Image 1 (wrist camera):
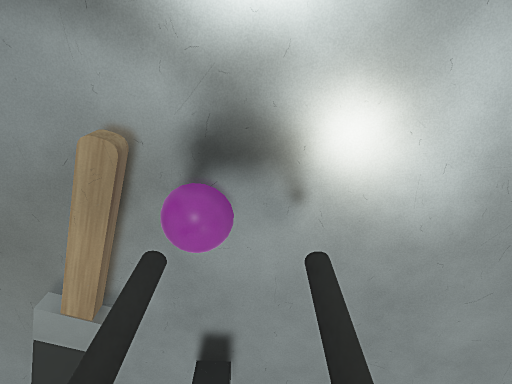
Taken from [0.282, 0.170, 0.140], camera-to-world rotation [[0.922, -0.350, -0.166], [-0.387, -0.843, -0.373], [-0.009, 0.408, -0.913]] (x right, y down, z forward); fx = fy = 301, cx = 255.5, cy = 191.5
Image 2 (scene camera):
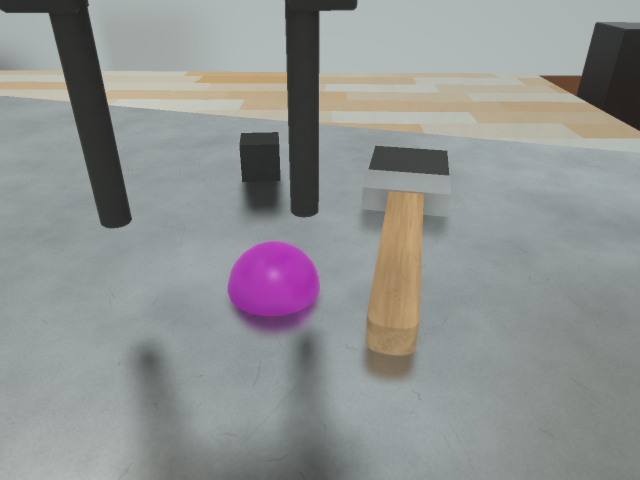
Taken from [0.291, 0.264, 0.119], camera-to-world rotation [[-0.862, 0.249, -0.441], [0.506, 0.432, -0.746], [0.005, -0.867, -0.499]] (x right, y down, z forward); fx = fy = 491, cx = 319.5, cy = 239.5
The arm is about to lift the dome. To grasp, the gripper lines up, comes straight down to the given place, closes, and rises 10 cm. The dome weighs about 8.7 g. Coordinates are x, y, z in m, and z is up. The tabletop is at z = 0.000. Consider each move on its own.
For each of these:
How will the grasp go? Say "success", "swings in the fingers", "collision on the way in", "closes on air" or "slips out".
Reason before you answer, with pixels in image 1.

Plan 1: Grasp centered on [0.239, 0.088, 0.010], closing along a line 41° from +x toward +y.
Open fingertips: [221, 291] and [270, 204]
Their height above the table: 0.010 m
Way in: clear.
Between the pads: nothing. They close 0.007 m to the side of it.
Answer: closes on air

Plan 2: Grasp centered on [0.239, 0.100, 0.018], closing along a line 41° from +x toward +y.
Open fingertips: [209, 285] and [260, 189]
Their height above the table: 0.018 m
Way in: clear.
Between the pads: nothing. They close 0.005 m short of it.
Answer: closes on air
